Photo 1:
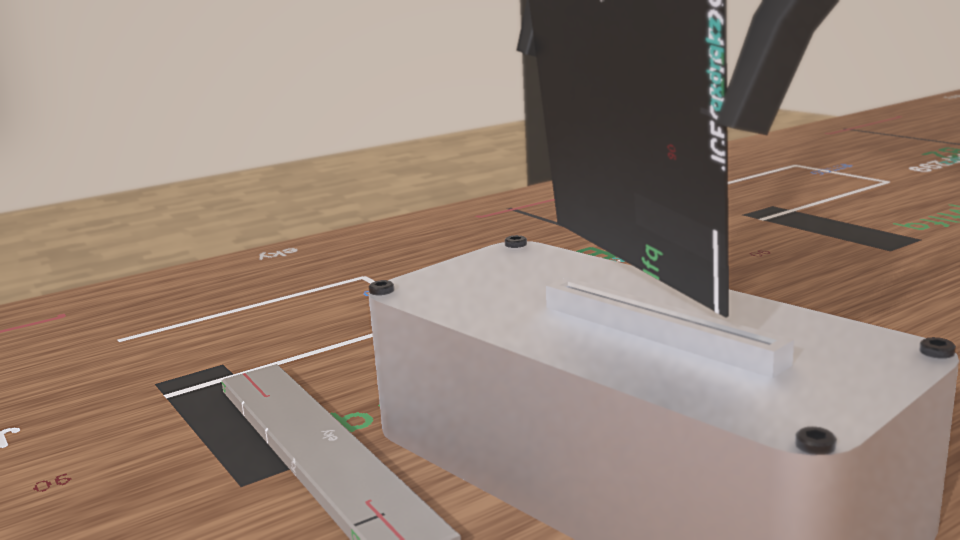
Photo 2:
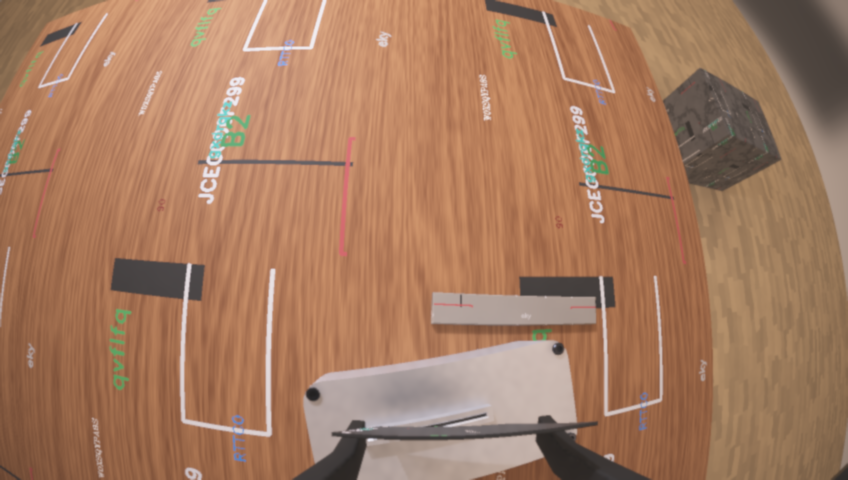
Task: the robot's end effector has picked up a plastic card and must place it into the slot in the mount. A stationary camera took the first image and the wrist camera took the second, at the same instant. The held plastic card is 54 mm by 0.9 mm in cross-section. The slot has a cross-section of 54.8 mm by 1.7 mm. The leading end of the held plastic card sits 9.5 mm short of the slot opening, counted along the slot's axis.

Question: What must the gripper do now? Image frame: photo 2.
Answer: Swing the plastic card's tail end 8.9 deg to the right and 13.0 deg toward the bottom of the picture, pivoting on its tip. Turn it 10.2 deg anticlockwise, as seen from its tail end. Shift the plastic card 0.005 m to the left and 0.002 m toward the bottom of the picture. Then slide it straight in.
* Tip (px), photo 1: (635, 266)
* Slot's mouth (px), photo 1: (658, 310)
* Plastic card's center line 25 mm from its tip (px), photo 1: (627, 166)
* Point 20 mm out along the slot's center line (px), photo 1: (659, 223)
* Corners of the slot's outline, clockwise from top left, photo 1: (565, 285), (570, 283), (769, 339), (765, 342)
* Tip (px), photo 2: (445, 427)
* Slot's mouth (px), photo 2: (429, 427)
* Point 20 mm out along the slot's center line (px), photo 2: (438, 439)
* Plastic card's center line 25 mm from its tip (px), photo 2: (449, 429)
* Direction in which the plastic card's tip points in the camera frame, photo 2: [0.00, 0.48, 0.88]
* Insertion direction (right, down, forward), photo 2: [-0.16, 0.27, 0.95]
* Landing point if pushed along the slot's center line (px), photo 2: (440, 422)
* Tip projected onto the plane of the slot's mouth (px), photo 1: (635, 306)
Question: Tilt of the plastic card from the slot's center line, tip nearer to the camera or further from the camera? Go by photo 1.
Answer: Further
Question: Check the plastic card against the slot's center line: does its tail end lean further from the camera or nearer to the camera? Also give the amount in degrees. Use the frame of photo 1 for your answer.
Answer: 15.5 deg nearer
